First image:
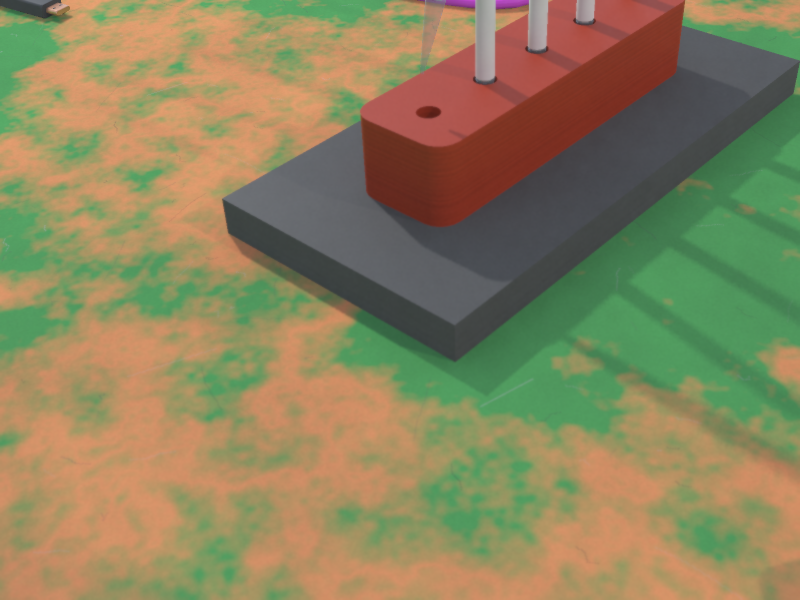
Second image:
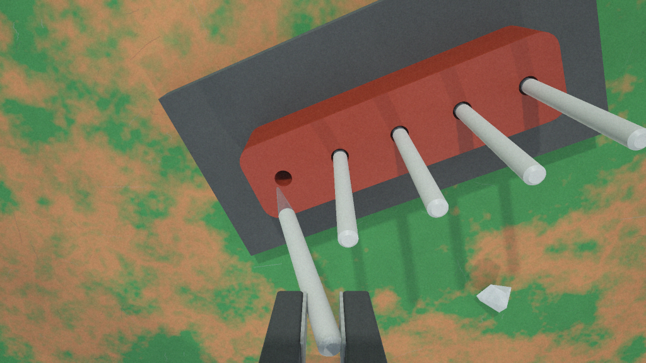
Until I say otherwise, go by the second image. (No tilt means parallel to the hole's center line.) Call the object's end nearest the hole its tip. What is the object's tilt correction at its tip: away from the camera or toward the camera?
The tip needs 4° toward the camera.
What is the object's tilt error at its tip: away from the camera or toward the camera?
The tip is off by 4° away from the camera.
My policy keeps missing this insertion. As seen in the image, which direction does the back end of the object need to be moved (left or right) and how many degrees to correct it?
Left, 13 degrees
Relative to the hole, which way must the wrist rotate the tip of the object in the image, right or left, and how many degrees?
Right, 13 degrees
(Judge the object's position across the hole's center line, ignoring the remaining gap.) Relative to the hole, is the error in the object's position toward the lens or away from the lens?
Toward the lens
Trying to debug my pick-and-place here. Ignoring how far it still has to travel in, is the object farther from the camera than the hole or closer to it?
Closer
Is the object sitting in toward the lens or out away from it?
in
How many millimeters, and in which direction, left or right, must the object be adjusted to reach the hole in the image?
1.4 mm, right
